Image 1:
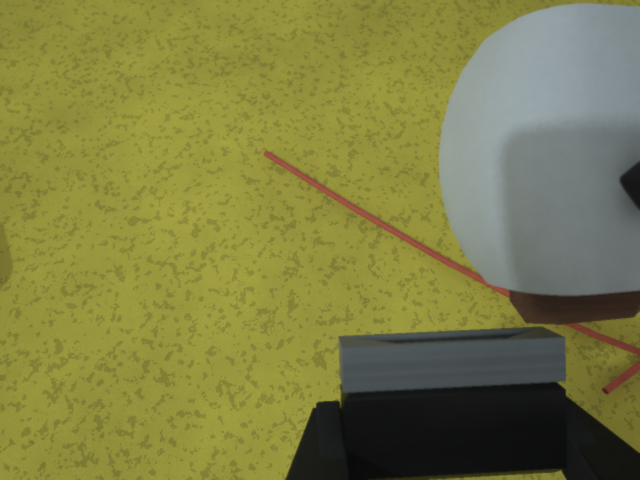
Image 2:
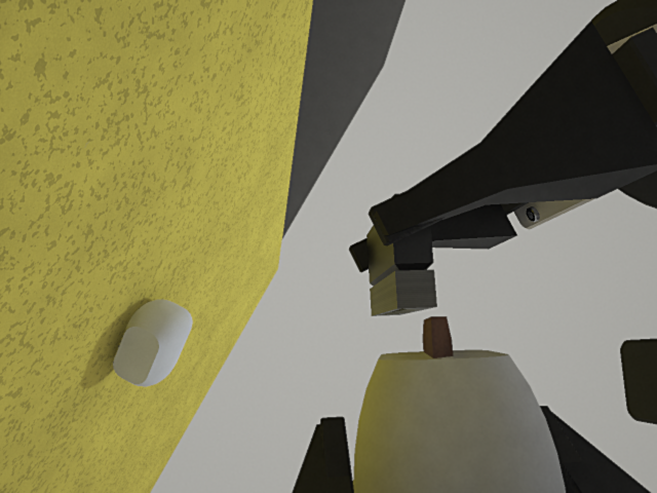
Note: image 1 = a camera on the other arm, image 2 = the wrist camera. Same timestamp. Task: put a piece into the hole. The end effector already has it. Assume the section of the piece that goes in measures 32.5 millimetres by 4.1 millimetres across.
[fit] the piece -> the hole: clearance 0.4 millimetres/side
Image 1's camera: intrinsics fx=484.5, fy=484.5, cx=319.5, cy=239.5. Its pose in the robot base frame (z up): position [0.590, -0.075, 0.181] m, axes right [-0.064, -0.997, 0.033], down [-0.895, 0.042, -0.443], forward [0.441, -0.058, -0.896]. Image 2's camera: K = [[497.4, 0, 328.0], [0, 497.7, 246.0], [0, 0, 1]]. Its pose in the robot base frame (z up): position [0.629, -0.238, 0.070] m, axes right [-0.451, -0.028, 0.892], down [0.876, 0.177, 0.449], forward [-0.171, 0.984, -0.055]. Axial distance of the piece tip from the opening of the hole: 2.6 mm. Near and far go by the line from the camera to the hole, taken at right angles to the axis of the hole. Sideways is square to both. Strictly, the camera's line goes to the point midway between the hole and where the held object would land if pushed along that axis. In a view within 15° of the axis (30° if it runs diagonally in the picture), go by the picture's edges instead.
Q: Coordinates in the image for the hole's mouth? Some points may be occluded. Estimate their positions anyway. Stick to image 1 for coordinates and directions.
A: (447, 336)
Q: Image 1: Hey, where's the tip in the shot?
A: (590, 319)
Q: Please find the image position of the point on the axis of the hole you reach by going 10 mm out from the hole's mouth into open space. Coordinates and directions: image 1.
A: (446, 286)
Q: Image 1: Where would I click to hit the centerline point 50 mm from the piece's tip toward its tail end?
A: (588, 58)
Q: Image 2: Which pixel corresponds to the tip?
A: (434, 318)
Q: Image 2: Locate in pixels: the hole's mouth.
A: (399, 312)
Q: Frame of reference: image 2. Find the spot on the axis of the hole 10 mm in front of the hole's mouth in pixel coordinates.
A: (401, 350)
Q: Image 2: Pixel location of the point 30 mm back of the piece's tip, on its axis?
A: (446, 468)
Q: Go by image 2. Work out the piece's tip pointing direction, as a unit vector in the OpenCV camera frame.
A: [-0.04, -0.98, 0.18]
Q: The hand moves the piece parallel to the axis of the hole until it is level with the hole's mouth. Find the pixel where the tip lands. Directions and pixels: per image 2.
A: (433, 305)
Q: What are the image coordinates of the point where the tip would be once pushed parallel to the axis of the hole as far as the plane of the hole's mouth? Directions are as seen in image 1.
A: (590, 332)
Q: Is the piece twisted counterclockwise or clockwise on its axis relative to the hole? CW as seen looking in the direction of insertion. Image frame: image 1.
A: counterclockwise
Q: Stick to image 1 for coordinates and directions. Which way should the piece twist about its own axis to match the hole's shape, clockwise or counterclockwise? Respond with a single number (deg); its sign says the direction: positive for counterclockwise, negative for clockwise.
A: -11
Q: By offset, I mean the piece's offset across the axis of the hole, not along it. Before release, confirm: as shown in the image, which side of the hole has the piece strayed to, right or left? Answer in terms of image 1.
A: Right
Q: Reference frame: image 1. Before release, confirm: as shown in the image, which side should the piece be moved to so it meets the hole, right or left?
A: Left
